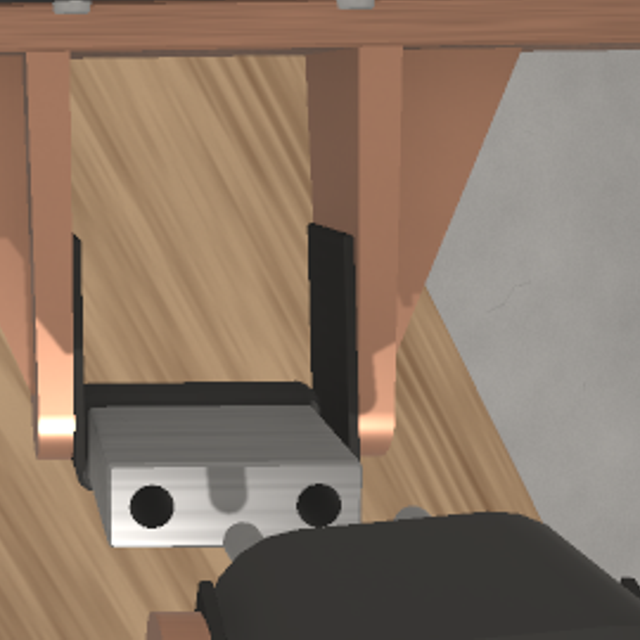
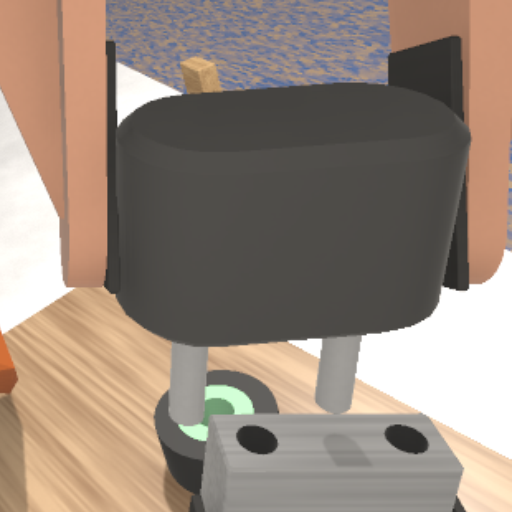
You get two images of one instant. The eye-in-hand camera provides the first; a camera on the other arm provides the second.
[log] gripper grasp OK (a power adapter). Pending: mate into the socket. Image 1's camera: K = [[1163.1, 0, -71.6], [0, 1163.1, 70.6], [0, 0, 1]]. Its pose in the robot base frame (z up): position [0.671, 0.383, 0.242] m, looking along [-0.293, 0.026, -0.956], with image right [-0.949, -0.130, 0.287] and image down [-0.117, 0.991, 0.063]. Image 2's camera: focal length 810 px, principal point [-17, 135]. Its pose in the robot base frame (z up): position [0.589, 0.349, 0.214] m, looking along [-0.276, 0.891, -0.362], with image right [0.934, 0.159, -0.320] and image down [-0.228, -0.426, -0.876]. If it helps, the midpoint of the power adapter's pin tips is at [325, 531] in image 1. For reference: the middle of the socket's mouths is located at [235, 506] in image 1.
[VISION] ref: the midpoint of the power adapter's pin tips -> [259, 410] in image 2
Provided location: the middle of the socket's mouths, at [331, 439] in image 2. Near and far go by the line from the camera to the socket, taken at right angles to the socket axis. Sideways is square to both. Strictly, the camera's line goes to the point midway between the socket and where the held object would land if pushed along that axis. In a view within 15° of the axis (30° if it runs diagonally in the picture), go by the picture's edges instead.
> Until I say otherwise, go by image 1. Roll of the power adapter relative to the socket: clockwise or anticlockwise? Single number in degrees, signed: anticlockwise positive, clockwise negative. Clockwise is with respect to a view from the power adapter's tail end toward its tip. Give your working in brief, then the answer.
Across its tip, its midline runs from [222, 541] to [428, 521]
Matched to the socket, that would run from [222, 533] to [429, 528]
So it's rolled about 4° anticlockwise
Final answer: 4

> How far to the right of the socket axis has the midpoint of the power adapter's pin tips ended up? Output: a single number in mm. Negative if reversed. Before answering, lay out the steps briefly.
Tip at [325, 531], socket at [235, 506]
Gap along the axis ≈ 3.5 mm
Pushed straight in, it lands at [316, 517]
Its miss has a component of 80.9 px to the right
Scale that way ≈ 8.79 px/mm
Offset = 80.9 / 8.79 = 9.2 mm
Final answer: 9.2

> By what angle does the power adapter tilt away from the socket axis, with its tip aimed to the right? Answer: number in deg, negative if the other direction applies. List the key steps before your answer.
Tip at [325, 531]
20 mm back along its center line: [403, 626]
If it were straight, that would be at [394, 629]
The difference has a component of 8.5 px to the right
At about 10.7 px/mm, that's 8.5 / 10.7 = 0.8 mm
Its tail end leans asin(0.8 / 20) = 2° that way, so its tip points to the left
Final answer: -2

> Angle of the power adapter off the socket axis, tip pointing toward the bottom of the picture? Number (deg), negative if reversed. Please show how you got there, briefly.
Tip at [325, 531]
20 mm back along its center line: [403, 626]
If it were straight, that would be at [394, 629]
The difference has a component of 2.9 px toward the top of the picture
At about 10.26 px/mm, that's 2.9 / 10.26 = 0.3 mm
Its tail end leans asin(0.3 / 20) = 1° that way, so its tip points toward the bottom of the picture
Final answer: 1

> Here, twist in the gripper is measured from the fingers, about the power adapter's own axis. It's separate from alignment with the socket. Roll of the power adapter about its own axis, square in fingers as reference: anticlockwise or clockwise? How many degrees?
4 deg anticlockwise

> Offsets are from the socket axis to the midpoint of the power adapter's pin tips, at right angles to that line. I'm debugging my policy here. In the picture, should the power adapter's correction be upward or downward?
Upward

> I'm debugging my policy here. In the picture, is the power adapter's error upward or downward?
Downward
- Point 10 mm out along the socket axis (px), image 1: [258, 547]
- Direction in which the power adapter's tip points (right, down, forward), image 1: [-0.02, -0.05, 1.00]
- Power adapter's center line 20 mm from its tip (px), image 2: [272, 279]
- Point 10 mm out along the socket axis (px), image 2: [343, 376]
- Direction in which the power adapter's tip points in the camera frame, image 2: [0.06, 0.91, 0.40]
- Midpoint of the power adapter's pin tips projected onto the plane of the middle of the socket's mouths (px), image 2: [256, 431]

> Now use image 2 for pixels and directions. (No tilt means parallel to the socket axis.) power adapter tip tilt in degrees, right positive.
2
